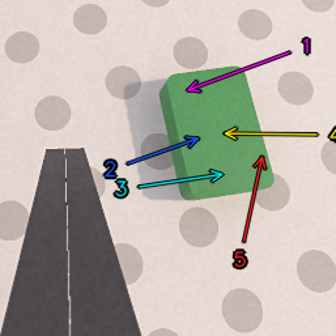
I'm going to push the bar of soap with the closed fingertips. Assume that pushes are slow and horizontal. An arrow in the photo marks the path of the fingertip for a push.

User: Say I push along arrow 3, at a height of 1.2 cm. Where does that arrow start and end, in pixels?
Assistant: From (139, 186) to (221, 174)

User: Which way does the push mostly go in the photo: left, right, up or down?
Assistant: right

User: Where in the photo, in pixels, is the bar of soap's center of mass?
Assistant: (212, 133)

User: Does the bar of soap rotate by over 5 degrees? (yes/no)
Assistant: yes
